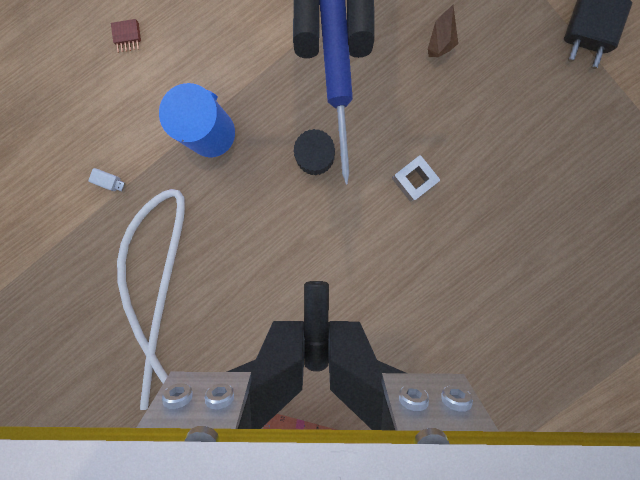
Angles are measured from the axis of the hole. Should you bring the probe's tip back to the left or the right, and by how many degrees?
The left, 5°
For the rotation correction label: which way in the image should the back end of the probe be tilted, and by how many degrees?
Right, 5°
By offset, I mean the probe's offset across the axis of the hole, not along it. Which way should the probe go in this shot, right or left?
It should go left.
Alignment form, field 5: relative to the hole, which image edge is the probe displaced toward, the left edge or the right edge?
Right edge
